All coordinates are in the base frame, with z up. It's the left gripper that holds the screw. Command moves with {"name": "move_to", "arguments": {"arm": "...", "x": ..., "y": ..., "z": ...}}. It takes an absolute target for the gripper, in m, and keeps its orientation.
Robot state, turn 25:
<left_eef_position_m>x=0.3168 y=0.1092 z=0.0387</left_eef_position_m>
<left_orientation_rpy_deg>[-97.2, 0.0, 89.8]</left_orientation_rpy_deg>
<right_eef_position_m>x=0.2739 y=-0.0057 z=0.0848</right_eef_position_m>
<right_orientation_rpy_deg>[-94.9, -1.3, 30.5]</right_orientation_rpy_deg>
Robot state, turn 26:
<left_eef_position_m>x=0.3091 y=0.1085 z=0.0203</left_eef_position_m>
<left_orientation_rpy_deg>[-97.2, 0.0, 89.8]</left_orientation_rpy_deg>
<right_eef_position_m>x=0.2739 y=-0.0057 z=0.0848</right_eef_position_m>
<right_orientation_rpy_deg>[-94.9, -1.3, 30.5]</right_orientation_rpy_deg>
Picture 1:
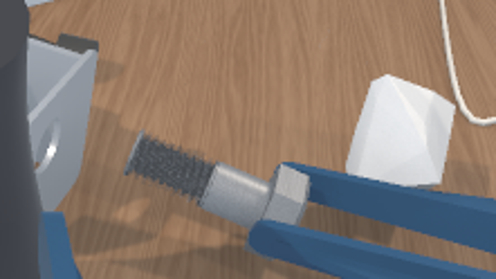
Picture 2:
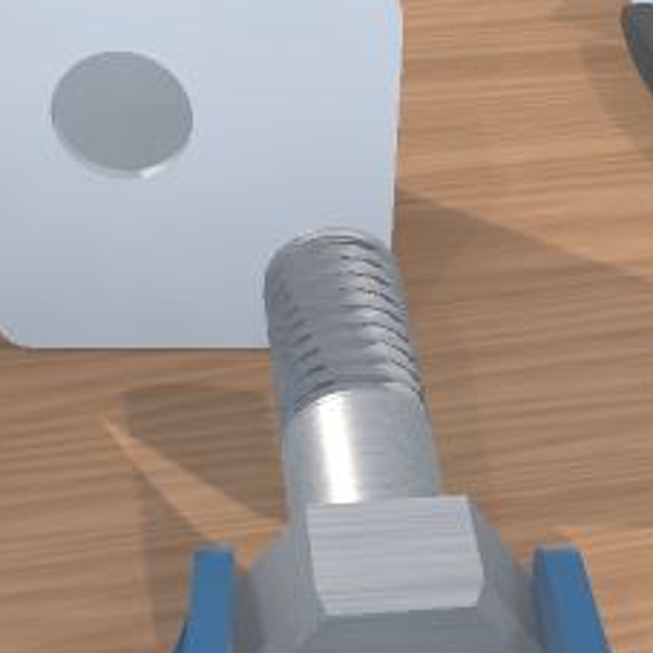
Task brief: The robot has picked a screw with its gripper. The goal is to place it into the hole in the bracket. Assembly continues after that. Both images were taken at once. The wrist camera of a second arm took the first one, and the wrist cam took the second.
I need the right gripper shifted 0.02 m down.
{"name": "move_to", "arguments": {"arm": "right", "x": 0.2739, "y": -0.0057, "z": 0.0648}}
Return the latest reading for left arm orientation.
[-97.2, 0.0, 89.8]
